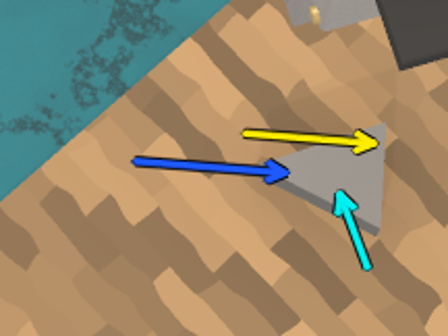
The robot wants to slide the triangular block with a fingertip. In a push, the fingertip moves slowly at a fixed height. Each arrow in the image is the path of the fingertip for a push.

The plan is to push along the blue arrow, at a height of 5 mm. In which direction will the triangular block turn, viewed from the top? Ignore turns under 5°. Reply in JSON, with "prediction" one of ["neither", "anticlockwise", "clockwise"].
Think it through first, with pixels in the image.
The push goes from [136, 161] to [285, 172].
In the image, it goes mostly right.
The center of mass is at [339, 176].
The push's line passes through the center of mass.
Pushing right, through the center of mass, slides it with almost no turn.
Answer: {"prediction": "neither"}
